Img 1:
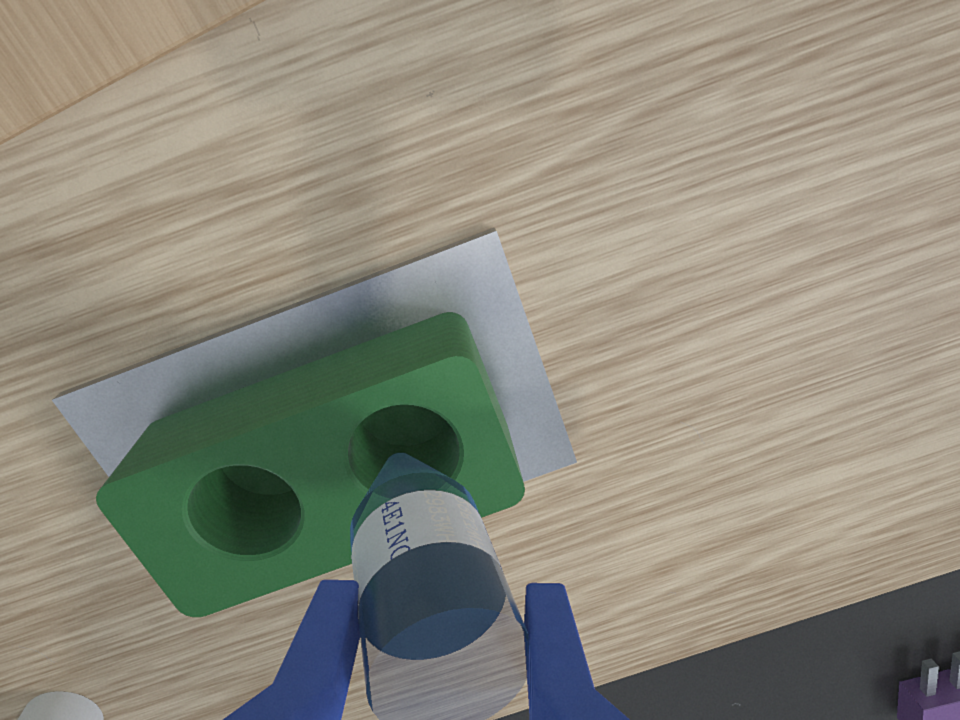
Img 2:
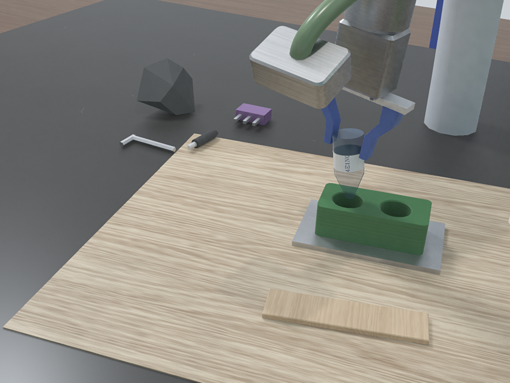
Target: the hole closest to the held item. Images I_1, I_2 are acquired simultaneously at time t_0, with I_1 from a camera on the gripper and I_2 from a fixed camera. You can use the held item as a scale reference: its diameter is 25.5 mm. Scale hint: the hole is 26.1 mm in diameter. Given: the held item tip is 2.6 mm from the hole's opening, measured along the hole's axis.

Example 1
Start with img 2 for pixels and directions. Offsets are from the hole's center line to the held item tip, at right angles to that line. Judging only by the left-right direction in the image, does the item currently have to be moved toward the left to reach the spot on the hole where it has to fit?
Yes

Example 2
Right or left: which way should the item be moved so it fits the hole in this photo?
left

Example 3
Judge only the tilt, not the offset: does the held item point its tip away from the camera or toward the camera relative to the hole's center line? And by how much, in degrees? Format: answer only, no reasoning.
Toward, 4 degrees

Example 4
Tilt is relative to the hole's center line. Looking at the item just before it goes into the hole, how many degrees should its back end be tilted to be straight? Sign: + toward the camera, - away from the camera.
+4°

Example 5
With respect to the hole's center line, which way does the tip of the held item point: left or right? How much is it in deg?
Right, 8 degrees

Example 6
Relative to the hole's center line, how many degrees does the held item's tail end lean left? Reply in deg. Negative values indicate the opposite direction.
8
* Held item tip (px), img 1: [399, 464]
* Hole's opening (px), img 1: [404, 455]
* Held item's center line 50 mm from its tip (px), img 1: [441, 633]
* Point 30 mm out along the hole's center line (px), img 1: [402, 540]
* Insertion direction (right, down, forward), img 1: [-0.10, -0.40, 0.91]
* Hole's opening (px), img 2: [348, 199]
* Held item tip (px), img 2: [349, 197]
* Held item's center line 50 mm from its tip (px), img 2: [348, 142]
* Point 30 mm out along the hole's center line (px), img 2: [351, 168]
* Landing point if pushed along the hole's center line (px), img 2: [349, 199]
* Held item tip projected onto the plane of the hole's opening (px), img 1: [399, 458]
